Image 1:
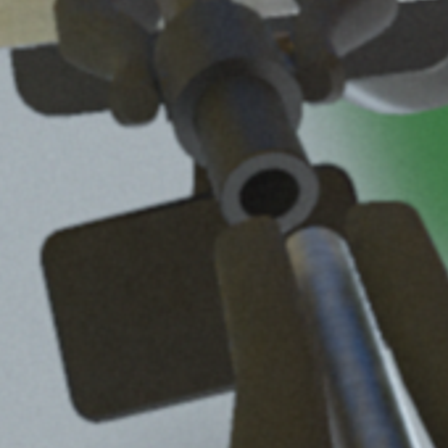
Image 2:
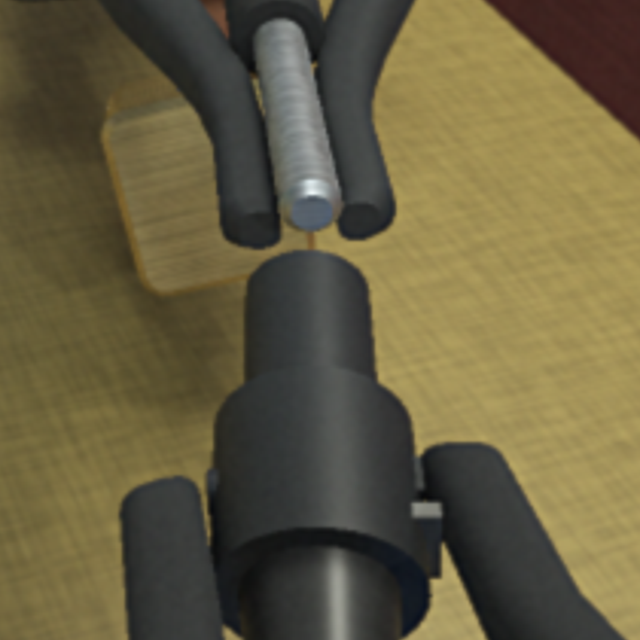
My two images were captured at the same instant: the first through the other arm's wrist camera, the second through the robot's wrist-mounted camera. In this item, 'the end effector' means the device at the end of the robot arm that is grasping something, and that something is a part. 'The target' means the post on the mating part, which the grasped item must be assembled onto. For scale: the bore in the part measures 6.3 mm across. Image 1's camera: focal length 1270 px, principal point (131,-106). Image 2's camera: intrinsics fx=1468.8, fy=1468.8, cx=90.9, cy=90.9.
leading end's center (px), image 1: (269,194)
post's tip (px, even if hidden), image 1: (312,251)
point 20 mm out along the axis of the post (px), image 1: (279,145)
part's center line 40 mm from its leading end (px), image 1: (197,11)
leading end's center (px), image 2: (306,292)
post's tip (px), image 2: (311,212)
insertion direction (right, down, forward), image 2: [0.02, -0.49, 0.87]
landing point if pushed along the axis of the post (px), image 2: (288,190)
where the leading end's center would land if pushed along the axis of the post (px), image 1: (293,282)

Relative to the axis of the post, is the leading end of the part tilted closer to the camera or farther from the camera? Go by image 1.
farther

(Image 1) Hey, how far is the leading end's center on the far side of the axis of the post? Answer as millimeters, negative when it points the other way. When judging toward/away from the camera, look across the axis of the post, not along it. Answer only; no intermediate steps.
2.4

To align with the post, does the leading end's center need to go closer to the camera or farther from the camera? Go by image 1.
closer

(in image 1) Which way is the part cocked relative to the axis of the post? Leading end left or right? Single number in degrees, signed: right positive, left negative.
4

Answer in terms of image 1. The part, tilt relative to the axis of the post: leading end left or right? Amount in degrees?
right, 4°

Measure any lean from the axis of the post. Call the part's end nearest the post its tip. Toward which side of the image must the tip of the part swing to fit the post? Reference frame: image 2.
Left

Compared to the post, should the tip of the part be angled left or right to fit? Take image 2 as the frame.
Left.
